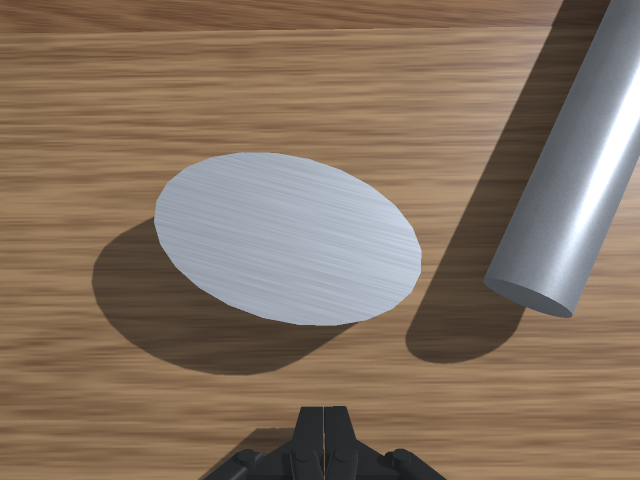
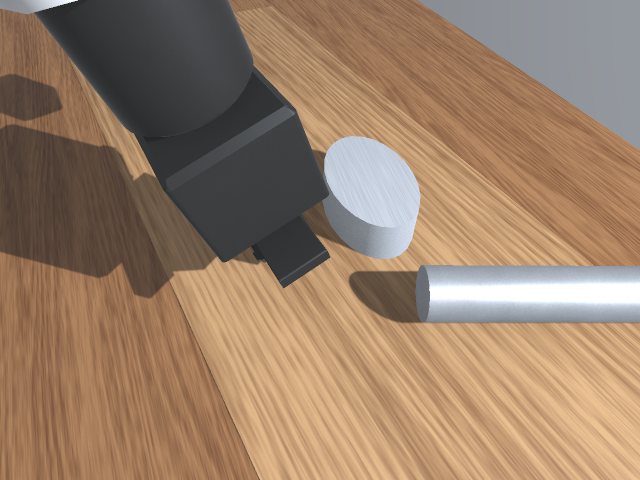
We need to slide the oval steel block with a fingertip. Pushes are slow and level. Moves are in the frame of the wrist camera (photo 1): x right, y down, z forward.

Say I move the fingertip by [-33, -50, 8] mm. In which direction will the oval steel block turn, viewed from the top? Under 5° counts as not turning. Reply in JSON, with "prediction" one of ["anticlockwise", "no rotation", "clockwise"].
{"prediction": "clockwise"}

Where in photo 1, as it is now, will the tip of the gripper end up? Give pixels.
[229, 283]
